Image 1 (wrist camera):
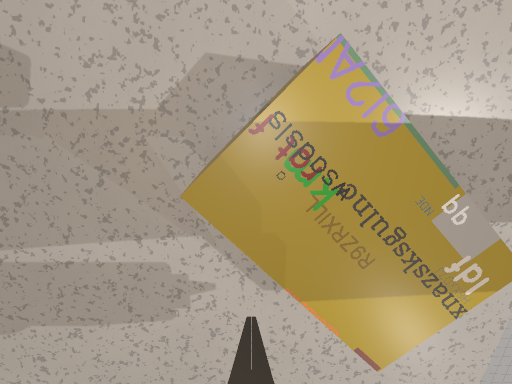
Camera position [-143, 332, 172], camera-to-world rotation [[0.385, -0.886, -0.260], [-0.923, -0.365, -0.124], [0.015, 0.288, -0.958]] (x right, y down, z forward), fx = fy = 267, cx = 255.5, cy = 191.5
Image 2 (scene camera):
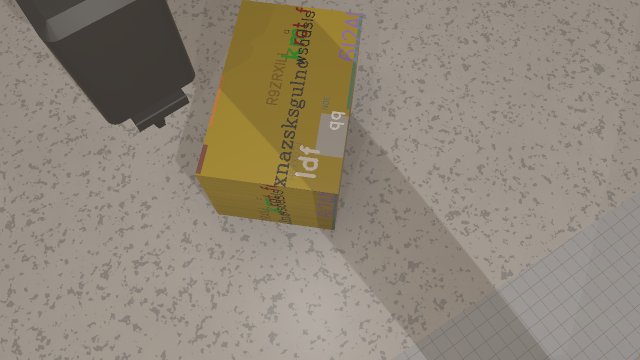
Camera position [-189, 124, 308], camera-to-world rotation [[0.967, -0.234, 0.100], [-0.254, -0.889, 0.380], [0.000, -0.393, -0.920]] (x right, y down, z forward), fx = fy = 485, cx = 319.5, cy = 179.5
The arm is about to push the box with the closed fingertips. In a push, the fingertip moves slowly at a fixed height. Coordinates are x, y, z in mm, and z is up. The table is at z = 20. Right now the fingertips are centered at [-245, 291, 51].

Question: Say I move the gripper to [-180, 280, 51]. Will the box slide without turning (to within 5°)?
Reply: Yes

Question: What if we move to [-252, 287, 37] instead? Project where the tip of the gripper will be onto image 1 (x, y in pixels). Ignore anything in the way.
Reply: [252, 312]

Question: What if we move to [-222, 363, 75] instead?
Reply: [110, 266]

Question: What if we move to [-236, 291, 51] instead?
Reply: [257, 306]

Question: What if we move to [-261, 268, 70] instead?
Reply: [280, 383]

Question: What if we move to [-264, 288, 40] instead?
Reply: [244, 331]
